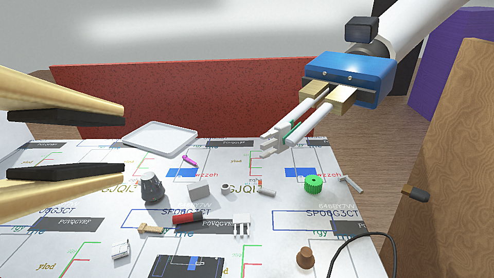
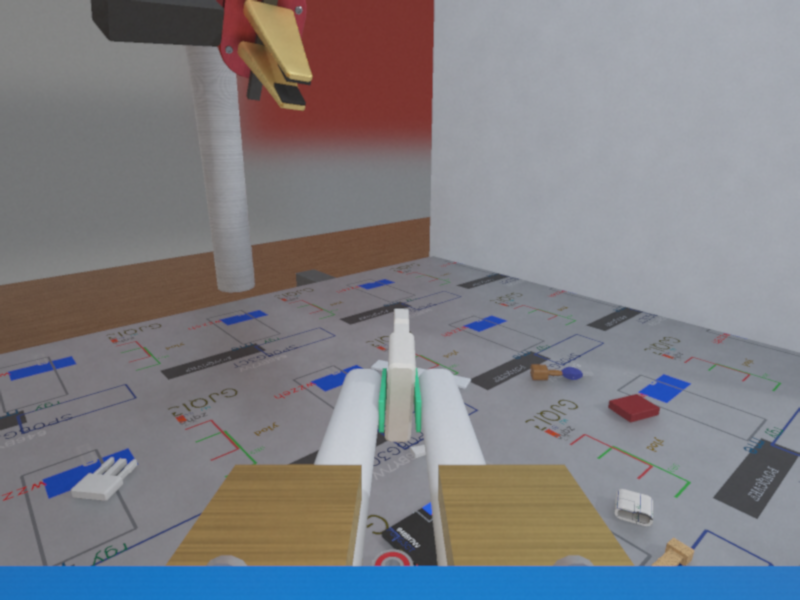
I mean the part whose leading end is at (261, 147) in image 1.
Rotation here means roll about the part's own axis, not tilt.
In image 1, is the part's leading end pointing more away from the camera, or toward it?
toward
